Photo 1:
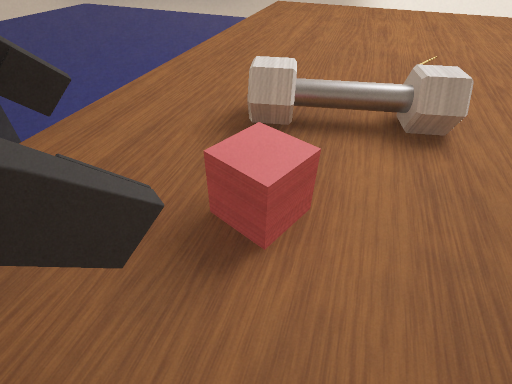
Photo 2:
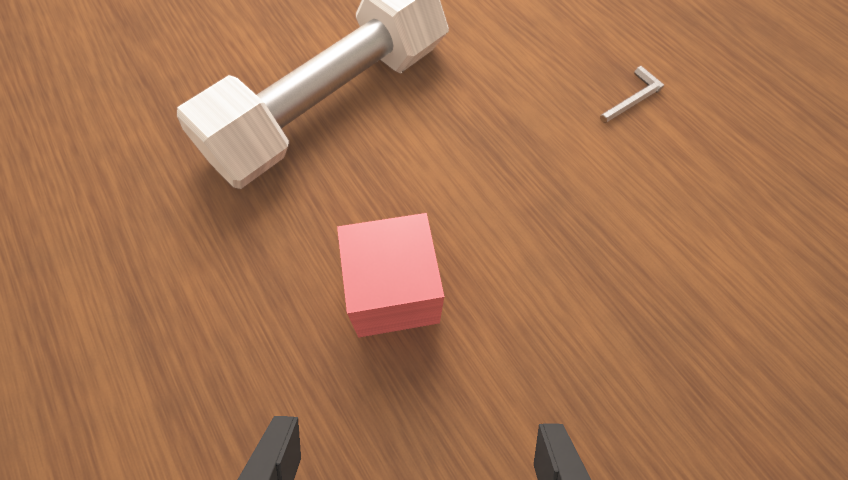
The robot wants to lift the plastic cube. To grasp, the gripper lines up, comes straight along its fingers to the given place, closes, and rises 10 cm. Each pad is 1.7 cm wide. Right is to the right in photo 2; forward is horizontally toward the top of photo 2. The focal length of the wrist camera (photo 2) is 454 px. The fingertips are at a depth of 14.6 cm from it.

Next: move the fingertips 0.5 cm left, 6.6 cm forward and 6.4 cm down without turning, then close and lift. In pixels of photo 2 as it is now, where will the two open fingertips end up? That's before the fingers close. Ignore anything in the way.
(334, 302) and (482, 306)

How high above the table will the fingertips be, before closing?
2.1 cm

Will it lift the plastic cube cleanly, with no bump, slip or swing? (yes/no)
yes

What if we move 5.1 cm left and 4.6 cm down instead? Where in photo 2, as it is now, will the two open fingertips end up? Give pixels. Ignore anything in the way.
(202, 442) and (387, 447)

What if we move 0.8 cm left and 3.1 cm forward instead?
(286, 340) and (502, 346)

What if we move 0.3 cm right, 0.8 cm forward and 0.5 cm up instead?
(307, 410) and (545, 417)

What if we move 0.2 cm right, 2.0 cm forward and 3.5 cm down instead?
(331, 388) and (516, 393)

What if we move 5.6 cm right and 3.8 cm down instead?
(461, 442) and (651, 447)

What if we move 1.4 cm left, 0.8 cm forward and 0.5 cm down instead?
(265, 412) and (489, 418)

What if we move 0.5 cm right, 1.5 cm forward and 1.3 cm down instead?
(326, 394) and (536, 399)

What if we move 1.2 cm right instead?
(336, 437) and (572, 444)
